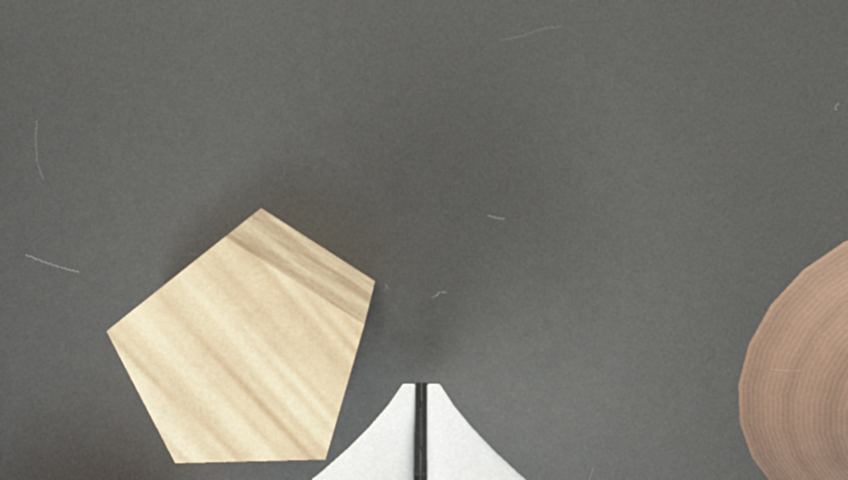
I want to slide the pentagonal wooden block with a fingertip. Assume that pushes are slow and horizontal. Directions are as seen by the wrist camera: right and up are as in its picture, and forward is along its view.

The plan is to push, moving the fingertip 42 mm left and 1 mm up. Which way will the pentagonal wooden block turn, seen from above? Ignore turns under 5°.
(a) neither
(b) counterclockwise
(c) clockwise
c

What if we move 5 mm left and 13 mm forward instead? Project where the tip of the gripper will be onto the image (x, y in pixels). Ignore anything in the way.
(402, 391)
